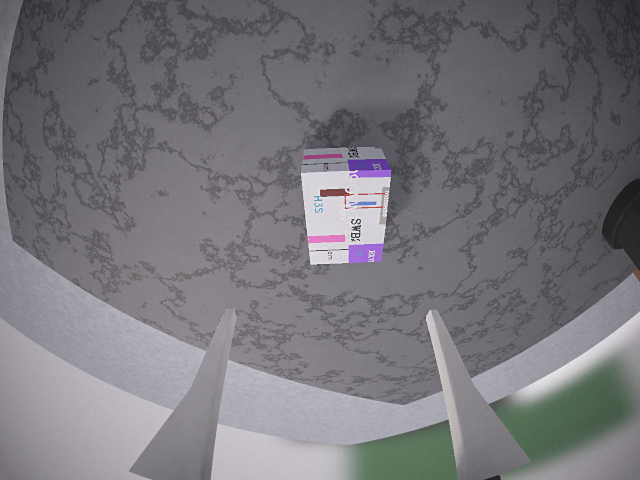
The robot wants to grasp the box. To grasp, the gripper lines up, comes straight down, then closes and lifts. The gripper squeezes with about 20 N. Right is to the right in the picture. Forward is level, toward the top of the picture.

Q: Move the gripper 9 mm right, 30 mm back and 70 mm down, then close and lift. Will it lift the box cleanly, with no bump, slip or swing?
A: No.

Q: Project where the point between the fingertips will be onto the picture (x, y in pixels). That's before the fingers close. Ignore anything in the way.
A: (341, 257)

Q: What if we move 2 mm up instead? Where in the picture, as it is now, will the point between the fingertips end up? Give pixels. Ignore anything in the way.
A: (333, 319)

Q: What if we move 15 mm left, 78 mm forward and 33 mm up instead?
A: (278, 236)
